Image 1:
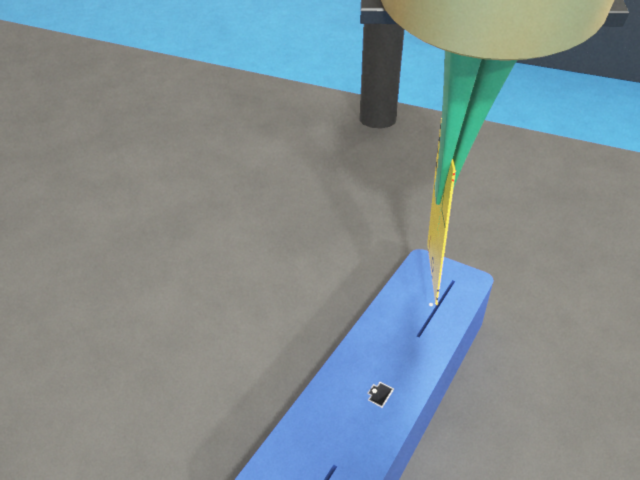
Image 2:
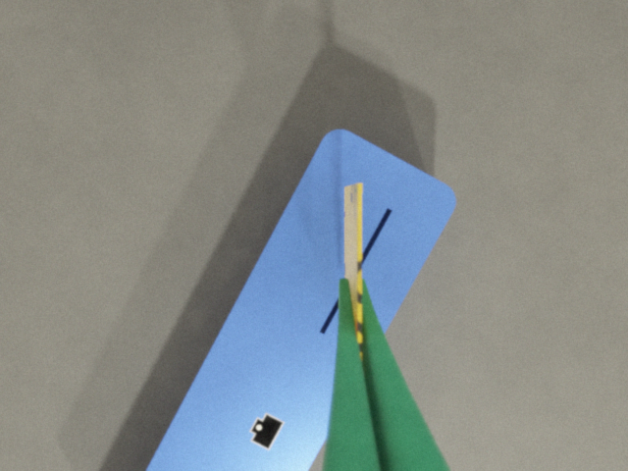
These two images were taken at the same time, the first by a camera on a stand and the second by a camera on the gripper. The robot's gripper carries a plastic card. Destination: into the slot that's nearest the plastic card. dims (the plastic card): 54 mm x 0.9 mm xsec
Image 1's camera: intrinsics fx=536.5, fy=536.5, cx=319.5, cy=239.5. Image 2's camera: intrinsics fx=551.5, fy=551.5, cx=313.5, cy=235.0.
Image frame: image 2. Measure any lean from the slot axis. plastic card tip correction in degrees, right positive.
-2

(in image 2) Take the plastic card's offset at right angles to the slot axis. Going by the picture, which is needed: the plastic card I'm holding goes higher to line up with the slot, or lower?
lower

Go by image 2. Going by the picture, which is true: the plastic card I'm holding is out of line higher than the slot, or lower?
higher

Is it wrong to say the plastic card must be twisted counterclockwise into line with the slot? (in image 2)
Yes

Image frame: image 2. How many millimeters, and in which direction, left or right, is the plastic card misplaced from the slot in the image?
5.2 mm, left
